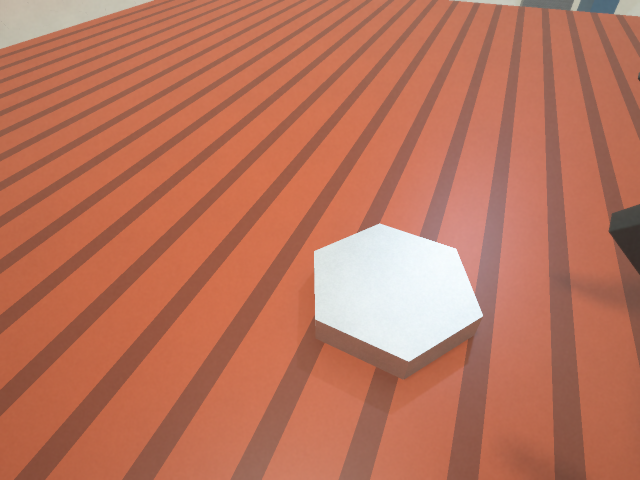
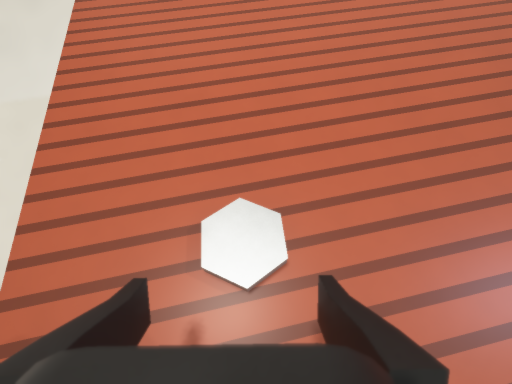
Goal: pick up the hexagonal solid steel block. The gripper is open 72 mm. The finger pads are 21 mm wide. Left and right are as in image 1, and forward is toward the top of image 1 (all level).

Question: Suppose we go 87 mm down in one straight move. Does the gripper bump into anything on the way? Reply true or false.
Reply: true
